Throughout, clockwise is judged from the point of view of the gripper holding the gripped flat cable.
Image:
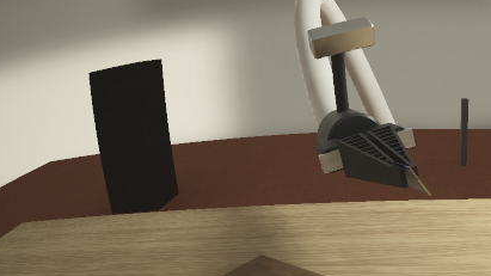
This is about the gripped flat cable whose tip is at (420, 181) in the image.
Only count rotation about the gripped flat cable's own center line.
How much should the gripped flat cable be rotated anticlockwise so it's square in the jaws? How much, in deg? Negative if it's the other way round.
23.5
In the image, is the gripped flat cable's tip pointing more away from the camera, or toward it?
Toward
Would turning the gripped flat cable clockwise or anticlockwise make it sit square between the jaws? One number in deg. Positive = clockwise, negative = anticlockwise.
-23.5
